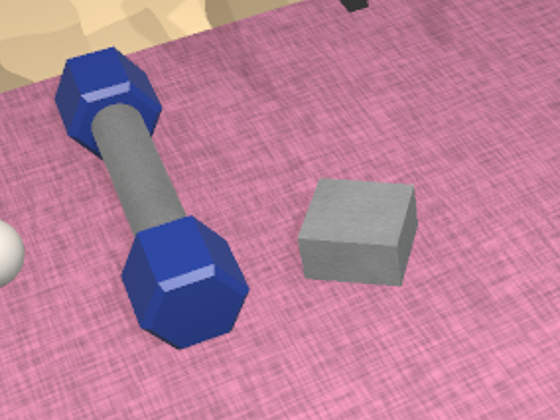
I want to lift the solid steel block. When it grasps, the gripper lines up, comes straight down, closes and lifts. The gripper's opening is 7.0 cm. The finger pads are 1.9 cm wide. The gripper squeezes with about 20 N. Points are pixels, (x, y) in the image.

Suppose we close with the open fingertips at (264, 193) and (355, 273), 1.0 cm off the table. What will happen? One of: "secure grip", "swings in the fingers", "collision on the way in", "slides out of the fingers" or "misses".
collision on the way in
